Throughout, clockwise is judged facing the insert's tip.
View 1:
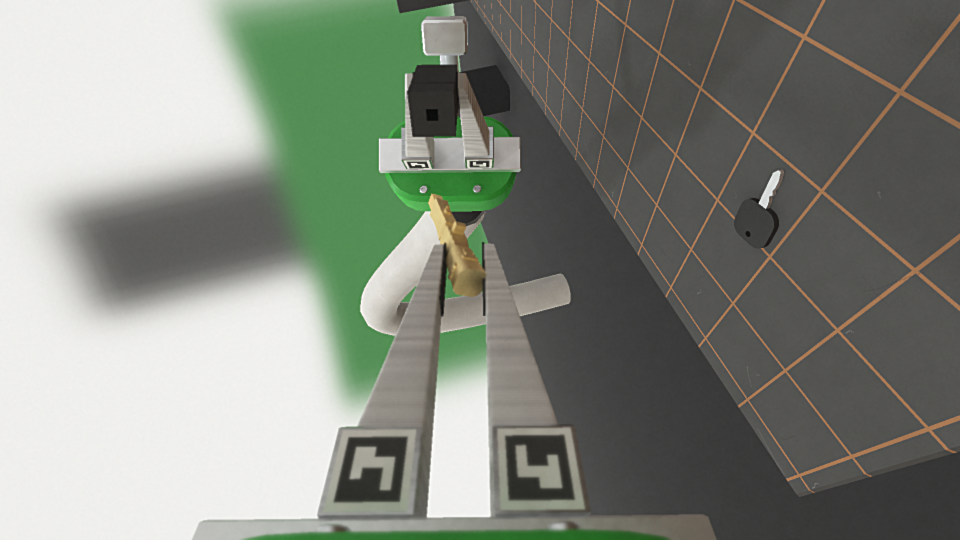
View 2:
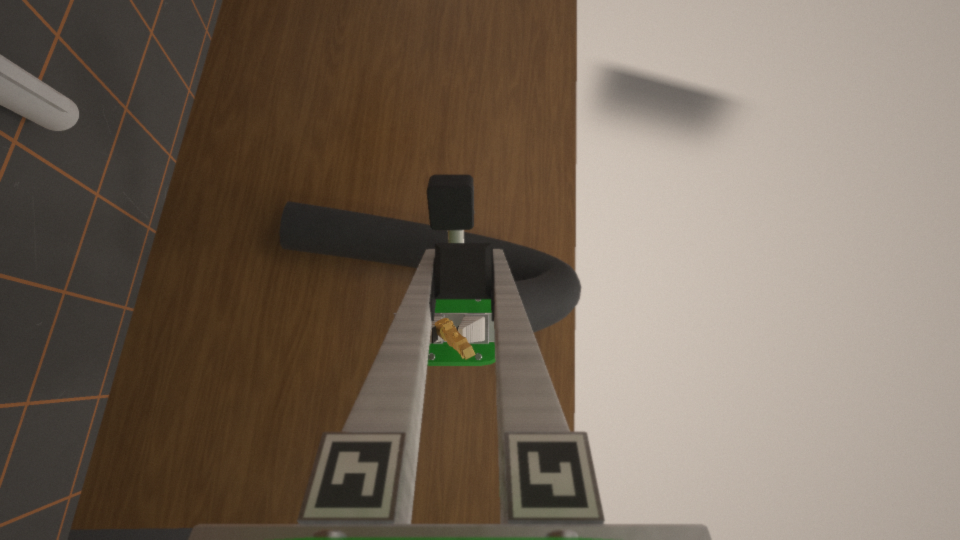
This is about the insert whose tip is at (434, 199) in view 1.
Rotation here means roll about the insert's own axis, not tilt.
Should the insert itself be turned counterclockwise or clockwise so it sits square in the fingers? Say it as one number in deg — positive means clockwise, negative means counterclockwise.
23

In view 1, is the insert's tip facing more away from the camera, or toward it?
Away
